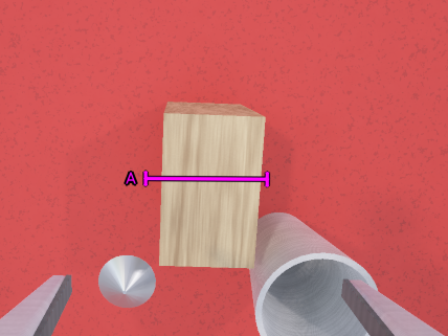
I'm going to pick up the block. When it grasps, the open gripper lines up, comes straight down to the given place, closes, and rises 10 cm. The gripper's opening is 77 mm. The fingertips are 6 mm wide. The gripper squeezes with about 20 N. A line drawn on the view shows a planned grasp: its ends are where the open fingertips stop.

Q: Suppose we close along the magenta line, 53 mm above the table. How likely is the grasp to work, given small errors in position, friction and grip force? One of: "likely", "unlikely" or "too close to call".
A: likely
